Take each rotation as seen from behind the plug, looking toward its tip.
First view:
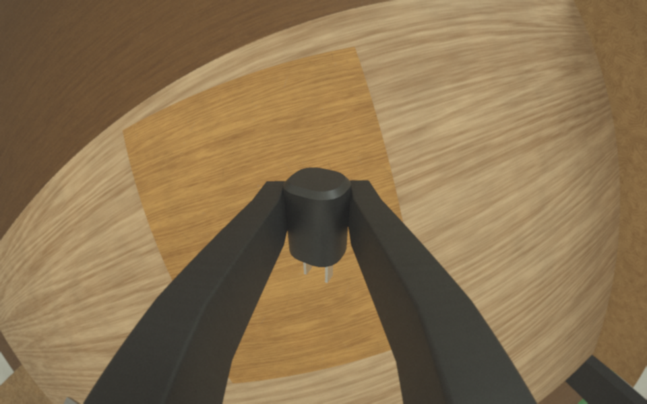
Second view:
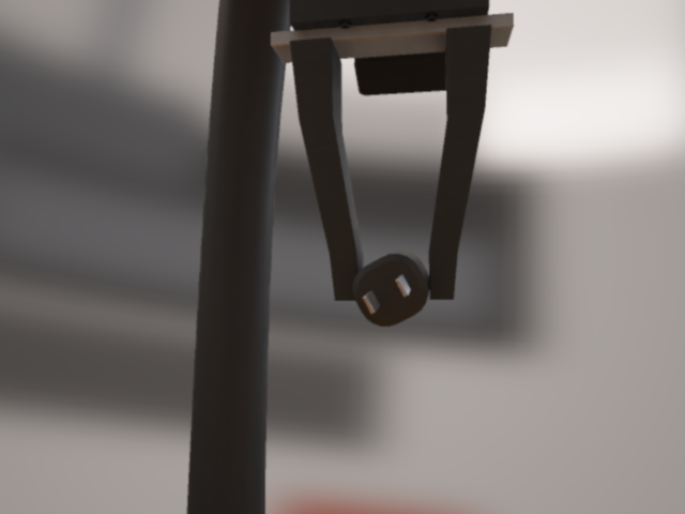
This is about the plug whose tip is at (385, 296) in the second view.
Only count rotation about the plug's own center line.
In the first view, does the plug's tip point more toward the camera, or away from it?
away
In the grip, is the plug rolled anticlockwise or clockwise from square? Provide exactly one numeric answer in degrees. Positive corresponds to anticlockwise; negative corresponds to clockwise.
-27
